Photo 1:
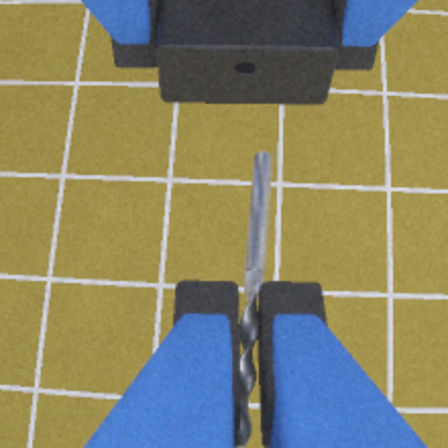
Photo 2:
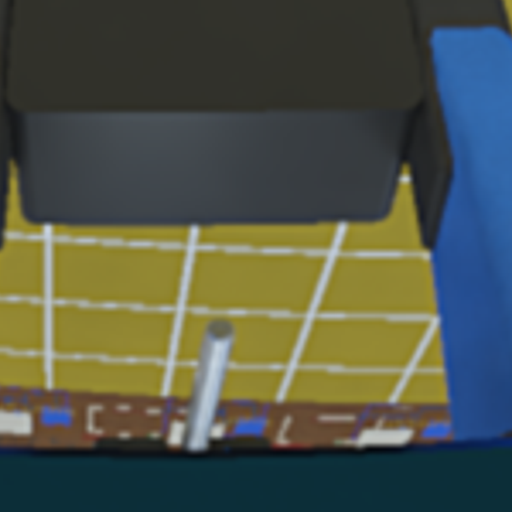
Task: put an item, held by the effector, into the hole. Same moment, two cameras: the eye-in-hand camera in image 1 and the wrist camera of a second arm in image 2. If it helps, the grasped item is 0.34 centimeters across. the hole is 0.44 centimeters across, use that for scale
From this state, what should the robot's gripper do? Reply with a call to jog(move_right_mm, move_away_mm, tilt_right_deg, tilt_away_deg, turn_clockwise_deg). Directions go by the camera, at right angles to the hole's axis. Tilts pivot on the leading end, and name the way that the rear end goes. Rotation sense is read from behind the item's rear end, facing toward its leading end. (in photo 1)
jog(-3.2, 6.1, 4, 10, 0)
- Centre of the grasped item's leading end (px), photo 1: (263, 156)
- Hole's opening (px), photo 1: (245, 68)
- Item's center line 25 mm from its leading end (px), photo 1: (254, 276)
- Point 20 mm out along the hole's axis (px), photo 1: (246, 156)
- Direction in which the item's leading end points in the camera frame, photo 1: [0.12, -0.83, 0.55]
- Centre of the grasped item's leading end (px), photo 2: (220, 328)
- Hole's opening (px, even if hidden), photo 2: (202, 164)
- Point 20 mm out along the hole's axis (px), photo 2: (195, 265)
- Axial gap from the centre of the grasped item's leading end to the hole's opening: 23.2 mm
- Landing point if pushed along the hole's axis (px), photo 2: (233, 218)
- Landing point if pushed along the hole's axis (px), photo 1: (260, 51)
